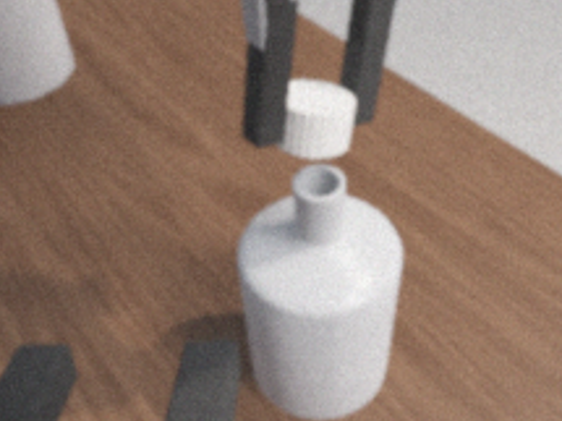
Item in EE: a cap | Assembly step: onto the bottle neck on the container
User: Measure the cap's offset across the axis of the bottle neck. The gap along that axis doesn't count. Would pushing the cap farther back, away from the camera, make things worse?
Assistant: No
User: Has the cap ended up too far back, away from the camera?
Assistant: No
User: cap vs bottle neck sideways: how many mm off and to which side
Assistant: 2.8 mm, left
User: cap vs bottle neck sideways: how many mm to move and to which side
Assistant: 2.8 mm, right
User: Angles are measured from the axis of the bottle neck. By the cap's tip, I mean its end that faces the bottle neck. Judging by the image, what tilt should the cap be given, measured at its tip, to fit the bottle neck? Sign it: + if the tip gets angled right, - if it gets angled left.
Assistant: 7.4°
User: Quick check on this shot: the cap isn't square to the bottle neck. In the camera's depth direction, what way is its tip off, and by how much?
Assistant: Toward the camera, 12.1°
